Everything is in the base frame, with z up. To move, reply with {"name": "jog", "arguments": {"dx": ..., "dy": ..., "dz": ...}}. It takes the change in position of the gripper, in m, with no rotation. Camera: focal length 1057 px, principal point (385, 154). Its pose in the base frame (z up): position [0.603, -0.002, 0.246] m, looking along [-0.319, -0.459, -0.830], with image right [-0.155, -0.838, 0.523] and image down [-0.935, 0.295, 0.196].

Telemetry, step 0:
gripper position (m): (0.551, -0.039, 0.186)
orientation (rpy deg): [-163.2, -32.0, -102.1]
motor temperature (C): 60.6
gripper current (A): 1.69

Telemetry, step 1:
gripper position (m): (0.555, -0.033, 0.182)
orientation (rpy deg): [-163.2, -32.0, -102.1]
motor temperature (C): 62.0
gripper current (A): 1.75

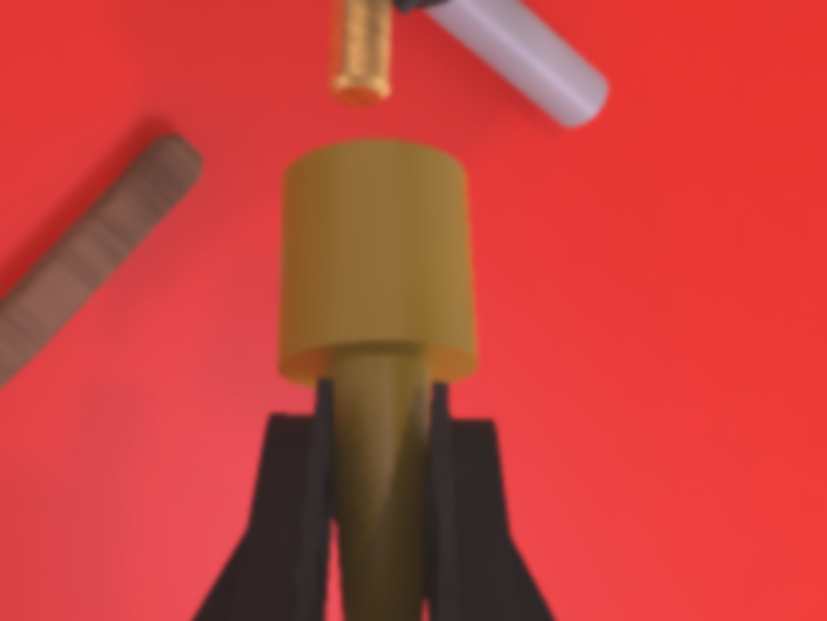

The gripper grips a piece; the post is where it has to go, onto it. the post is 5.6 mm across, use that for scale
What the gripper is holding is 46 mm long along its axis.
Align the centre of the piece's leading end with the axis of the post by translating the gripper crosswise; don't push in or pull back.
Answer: {"name": "jog", "arguments": {"dx": 0.003, "dy": 0.002, "dz": 0.001}}
